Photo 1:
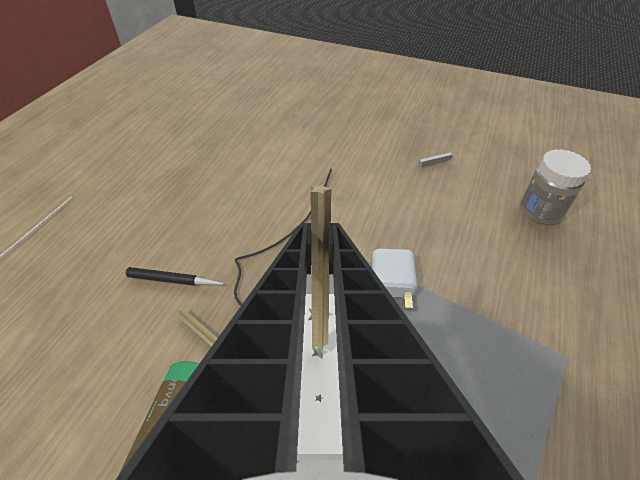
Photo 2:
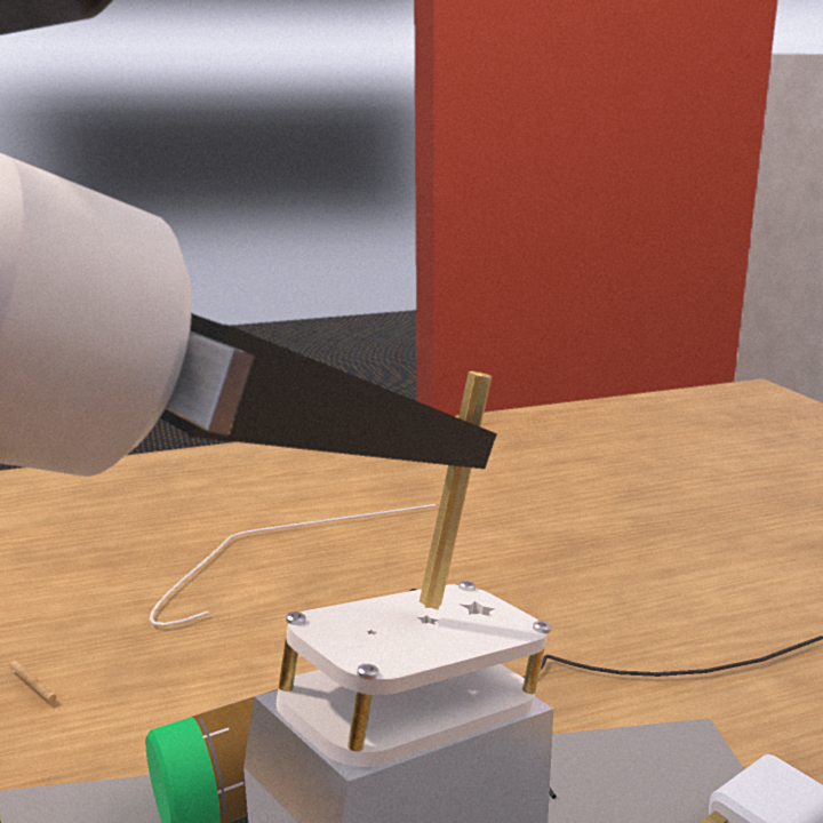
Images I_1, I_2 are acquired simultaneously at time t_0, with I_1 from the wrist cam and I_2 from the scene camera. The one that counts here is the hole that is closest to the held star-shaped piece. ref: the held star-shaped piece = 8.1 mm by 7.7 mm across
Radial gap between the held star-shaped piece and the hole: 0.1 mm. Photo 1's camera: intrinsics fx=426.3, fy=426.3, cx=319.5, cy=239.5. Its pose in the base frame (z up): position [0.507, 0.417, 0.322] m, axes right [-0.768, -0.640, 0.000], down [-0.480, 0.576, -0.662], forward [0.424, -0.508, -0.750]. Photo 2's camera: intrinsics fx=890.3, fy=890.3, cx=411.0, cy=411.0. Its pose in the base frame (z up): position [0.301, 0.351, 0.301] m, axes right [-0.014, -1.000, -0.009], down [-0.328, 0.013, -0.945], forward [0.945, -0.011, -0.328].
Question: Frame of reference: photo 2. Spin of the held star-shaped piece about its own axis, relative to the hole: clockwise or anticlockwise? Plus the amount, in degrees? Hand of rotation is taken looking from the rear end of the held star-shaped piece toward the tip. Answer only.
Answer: 0°

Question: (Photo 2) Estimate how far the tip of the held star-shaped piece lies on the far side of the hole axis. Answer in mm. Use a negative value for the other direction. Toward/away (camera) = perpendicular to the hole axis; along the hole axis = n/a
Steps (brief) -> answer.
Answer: Photo 2: tip at (430, 606), hole at (427, 620)
Photo 1: tip at (319, 344), hole at (319, 352)
Let g be the gap along the axis, d the offset away from photo 2's camera, and s the offset to the right in photo 2
s ≈ 0.0 mm
In photo 2 it looks 4.8 mm out along the axis: 0.92 g + 0.39 d = 4.8
In photo 1 it looks 0.0 mm across the axis (right is positive): -0.69 d + 0.73 s = 0.0
Solving: g = 5.2 mm, d = 0.0 mm
So: 0.0

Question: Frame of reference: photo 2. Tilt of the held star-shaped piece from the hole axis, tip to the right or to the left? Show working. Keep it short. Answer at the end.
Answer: Tip at (430, 606)
50 mm back along its center line: (460, 467)
If it were straight, that would be at (455, 467)
The difference has a component of 5.4 px to the right
At about 2.98 px/mm, that's 5.4 / 2.98 = 1.8 mm
Its rear end leans asin(1.8 / 50) = 2° that way, so its tip points to the left
So: left

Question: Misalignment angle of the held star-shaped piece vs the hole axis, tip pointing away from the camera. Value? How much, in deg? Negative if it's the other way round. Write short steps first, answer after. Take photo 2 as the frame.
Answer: If it were straight, the held star-shaped piece would be seen about 68° from end-on
It's seen about 69° from end-on
Its rear end leans 69 - 68 = 1° further from the camera, so its tip points nearer to the camera
So: -1
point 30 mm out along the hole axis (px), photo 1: (319, 307)
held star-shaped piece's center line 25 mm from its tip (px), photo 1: (319, 305)
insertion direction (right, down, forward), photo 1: [0.00, 0.81, 0.58]
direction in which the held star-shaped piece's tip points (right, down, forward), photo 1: [0.00, 0.84, 0.54]
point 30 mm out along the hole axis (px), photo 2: (442, 538)
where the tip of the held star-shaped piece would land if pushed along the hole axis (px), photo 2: (427, 620)
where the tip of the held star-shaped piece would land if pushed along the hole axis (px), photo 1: (319, 351)

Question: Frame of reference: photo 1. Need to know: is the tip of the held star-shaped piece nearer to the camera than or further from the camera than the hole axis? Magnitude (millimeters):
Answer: 0.0 mm
